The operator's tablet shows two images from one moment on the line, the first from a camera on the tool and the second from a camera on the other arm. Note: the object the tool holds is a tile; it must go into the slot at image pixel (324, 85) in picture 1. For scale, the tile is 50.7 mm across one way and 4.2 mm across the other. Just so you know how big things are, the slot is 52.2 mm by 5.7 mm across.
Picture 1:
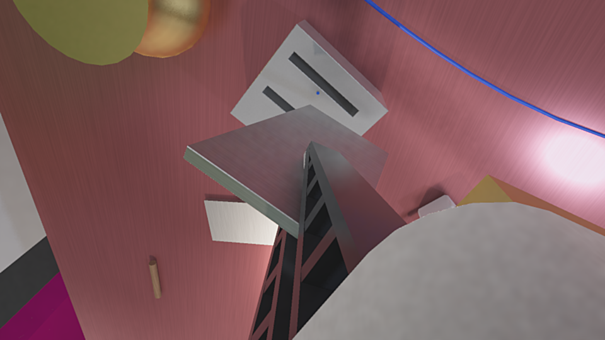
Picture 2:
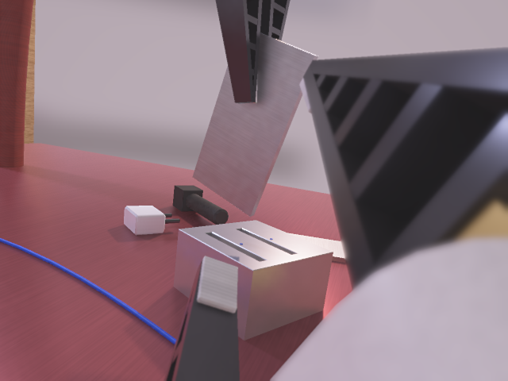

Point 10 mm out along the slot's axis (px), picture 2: [235, 229]
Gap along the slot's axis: 25.4 mm
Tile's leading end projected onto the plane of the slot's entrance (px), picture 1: [346, 115]
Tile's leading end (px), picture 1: [346, 131]
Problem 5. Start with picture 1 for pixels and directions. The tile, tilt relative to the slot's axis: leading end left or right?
Right
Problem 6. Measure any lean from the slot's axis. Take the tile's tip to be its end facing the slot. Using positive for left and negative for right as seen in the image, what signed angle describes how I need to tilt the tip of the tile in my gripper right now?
14°
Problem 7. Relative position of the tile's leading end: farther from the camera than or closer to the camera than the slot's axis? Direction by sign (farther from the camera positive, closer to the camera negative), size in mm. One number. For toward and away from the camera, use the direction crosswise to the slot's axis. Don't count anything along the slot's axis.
18.0
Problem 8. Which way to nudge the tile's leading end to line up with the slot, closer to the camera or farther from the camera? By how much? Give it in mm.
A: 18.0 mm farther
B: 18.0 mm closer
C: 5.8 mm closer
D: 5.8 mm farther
B
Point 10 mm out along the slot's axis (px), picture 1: [323, 90]
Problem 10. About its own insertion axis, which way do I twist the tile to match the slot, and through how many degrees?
Clockwise, through 15 degrees.
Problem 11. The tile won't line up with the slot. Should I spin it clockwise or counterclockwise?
Spin it 15° clockwise.
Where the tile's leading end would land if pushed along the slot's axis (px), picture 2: [217, 233]
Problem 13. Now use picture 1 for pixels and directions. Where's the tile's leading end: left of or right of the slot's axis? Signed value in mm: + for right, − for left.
14.2
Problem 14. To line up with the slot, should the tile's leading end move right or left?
Left
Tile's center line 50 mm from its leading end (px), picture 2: [247, 122]
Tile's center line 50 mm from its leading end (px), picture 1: [318, 155]
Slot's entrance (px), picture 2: [233, 245]
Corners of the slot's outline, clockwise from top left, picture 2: [205, 233], [212, 232], [267, 259], [259, 261]
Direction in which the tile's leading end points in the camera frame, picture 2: [-0.33, 0.86, 0.39]
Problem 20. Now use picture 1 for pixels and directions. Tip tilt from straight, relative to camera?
11° away from the camera.
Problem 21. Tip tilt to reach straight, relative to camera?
11° toward the camera.
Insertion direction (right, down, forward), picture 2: [-0.12, 0.97, 0.20]
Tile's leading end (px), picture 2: [221, 195]
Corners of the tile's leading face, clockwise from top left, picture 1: [310, 104], [389, 153], [384, 159], [306, 110]
